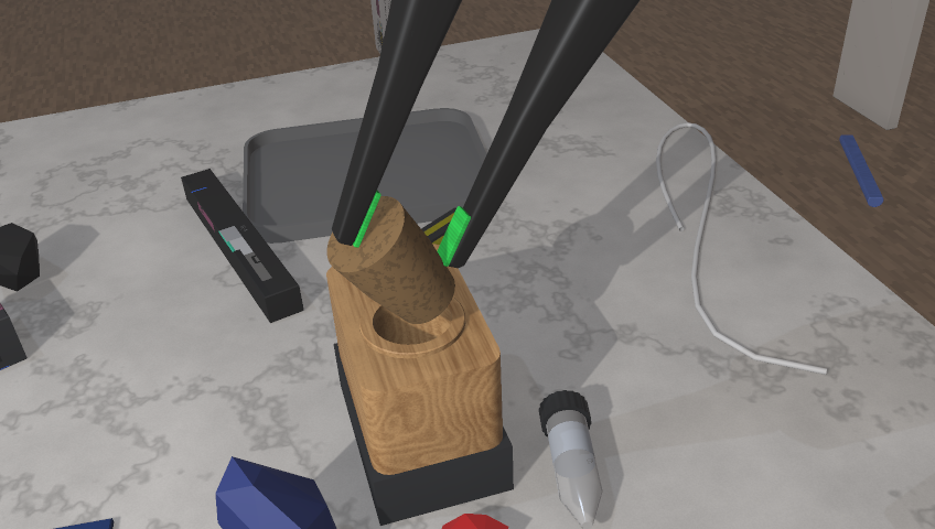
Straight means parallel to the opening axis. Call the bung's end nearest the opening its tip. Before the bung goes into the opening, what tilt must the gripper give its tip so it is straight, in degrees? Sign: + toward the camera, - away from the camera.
+12.1°
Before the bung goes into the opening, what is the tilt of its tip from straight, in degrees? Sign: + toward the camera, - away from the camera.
-12.1°
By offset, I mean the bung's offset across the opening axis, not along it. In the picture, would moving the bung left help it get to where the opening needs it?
Yes
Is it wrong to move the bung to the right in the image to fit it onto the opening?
Yes
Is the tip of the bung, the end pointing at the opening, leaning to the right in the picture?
Yes
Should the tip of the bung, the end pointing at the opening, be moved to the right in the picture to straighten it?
No
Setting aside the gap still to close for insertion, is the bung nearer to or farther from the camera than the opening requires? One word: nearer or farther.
nearer
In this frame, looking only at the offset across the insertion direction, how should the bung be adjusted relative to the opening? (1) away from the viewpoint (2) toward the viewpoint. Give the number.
1
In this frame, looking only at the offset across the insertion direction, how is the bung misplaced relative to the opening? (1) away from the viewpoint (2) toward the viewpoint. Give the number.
2
